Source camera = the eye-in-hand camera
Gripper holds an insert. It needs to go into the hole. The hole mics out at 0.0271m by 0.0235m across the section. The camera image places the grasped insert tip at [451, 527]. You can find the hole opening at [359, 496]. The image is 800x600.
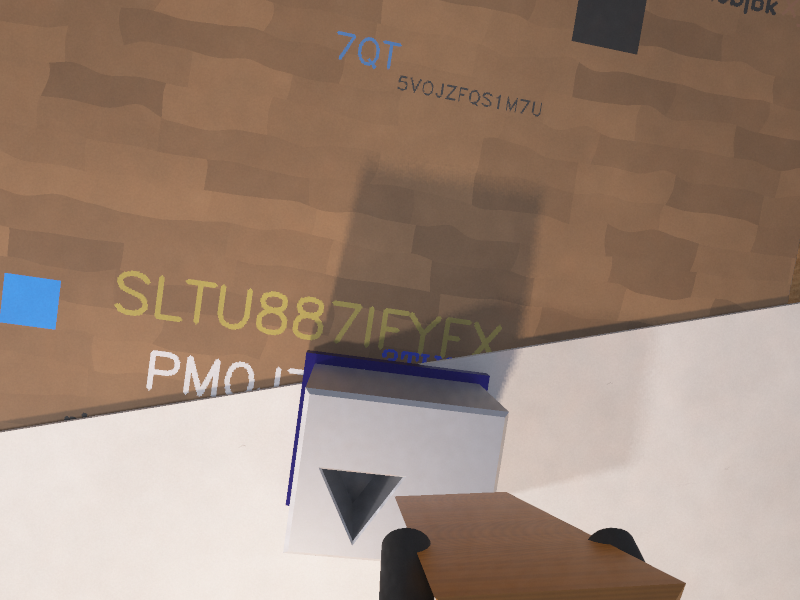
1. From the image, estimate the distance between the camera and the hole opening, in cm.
18.5 cm
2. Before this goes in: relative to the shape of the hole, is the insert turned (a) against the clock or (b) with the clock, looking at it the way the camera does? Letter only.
a
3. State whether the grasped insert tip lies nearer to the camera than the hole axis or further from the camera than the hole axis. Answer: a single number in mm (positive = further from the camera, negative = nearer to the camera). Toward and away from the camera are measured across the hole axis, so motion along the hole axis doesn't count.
-22.3
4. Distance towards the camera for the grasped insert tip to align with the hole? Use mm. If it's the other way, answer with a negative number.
-22.3
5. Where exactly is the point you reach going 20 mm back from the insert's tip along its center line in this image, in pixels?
[471, 552]
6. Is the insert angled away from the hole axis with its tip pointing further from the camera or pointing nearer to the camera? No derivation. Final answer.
Further
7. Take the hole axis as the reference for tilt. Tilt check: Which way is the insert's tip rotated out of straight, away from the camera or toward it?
The tip is rotated 16.5° away from the camera.
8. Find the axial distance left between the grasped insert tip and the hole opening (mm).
71.7
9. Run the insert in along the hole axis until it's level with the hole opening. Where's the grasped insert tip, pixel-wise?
[410, 420]
